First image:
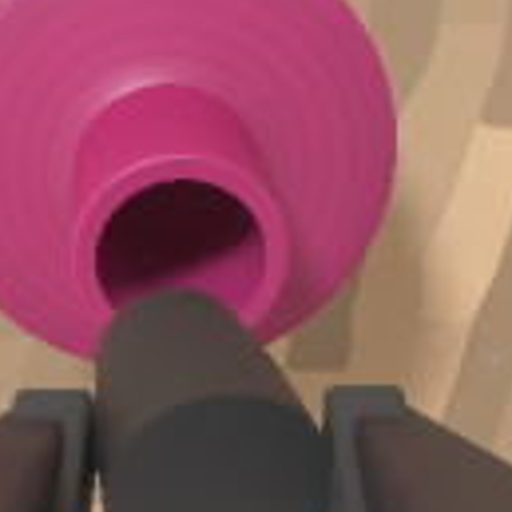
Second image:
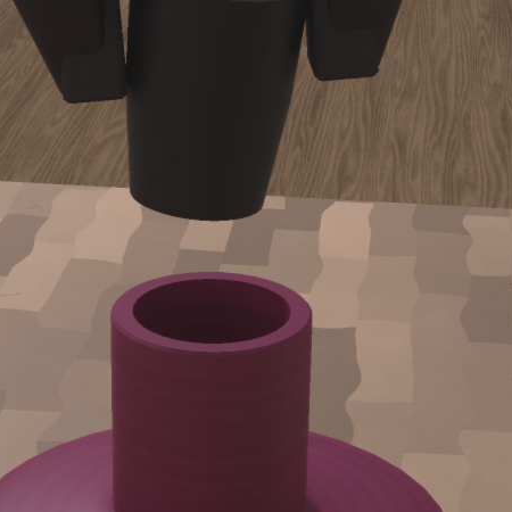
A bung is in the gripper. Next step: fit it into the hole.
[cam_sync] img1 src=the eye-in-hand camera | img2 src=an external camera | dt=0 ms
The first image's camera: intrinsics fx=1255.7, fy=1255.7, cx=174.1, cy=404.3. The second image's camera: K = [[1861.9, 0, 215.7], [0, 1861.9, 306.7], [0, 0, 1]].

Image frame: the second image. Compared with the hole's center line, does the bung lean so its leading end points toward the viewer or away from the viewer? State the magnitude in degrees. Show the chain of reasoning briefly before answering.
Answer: If it were straight, the bung would be seen about 69° from end-on
It's seen about 70° from end-on
Its rear end leans 70 - 69 = 1° away from the viewer, so its leading end points toward the viewer
Answer: toward, 1 deg

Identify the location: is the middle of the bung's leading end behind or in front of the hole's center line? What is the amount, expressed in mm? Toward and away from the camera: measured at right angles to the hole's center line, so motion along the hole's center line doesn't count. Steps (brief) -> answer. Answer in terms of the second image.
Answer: The second image: leading end at (196, 196), hole at (211, 310)
The first image: leading end at (171, 357), hole at (181, 260)
Let g be the gap along the axis, d the offset away from the second image's camera, and s the offset to the right in the second image
s ≈ -2.1 mm
In the second image it looks 14.0 mm out along the axis: 0.91 g + 0.41 d = 14.0
In the first image it looks 10.1 mm out along the axis: 0.41 g - 0.89 d + 0.18 s = 10.1
Solving: g = 17.1 mm, d = -3.9 mm
Answer: in front, 3.9 mm

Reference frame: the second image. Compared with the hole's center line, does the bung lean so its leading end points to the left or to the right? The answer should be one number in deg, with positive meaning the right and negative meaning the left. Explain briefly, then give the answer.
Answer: Leading end at (196, 196)
20 mm back along its center line: (213, 39)
If it were straight, that would be at (197, 39)
The difference has a component of 16.2 px to the right
At about 8.36 px/mm, that's 16.2 / 8.36 = 1.9 mm
Its rear end leans asin(1.9 / 20) = 5° that way, so its leading end points to the left
Answer: -5

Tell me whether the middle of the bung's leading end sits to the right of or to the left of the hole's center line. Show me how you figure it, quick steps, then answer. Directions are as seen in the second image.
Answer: Leading end at (196, 196), hole at (211, 310)
Gap along the axis ≈ 17.1 mm
Pushed straight in, it lands at (195, 322)
Its miss has a component of 16.0 px to the left
Scale that way ≈ 7.78 px/mm
Offset = 16.0 / 7.78 = 2.1 mm
Answer: left
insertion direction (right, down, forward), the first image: [-0.07, -0.50, 0.86]
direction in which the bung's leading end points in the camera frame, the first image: [-0.16, -0.49, 0.86]
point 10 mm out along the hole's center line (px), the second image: (212, 238)
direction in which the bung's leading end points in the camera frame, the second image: [-0.11, 0.91, 0.39]
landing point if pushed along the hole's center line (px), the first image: (162, 290)
